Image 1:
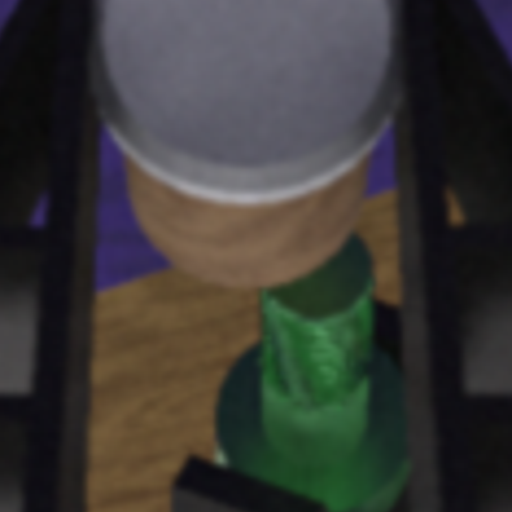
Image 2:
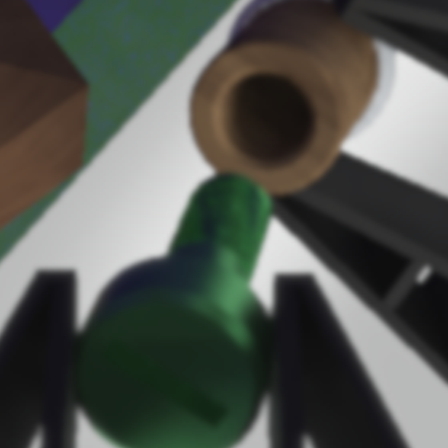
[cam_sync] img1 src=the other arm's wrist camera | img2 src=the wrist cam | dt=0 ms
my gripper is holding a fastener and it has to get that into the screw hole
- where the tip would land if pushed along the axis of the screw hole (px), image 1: [321, 210]

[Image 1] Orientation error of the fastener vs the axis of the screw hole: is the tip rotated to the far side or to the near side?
far side

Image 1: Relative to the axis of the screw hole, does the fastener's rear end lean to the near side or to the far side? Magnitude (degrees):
near side, 7°
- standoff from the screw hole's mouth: 12.4 mm
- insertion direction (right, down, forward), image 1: [-0.01, -0.38, -0.93]
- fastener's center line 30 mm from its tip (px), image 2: [176, 354]
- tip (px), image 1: [317, 269]
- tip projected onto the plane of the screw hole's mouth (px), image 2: [259, 171]
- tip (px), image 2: [229, 210]

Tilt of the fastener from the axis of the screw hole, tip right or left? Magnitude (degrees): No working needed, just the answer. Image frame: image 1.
left, 1°

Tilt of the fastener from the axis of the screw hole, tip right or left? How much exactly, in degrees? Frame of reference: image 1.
left, 1°

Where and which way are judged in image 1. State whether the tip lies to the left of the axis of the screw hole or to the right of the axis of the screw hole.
right

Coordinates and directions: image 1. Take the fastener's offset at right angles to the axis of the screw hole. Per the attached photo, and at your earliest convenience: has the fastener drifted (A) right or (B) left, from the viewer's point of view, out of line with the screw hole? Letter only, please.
A
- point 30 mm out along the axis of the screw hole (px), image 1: [247, 308]

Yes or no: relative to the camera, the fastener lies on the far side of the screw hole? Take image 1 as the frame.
No

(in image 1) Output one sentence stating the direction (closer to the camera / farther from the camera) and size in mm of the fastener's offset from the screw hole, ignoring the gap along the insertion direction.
The fastener is 2.3 mm closer to the camera.
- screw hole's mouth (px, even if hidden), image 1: [247, 173]
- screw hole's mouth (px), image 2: [264, 119]
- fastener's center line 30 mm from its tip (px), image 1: [313, 428]
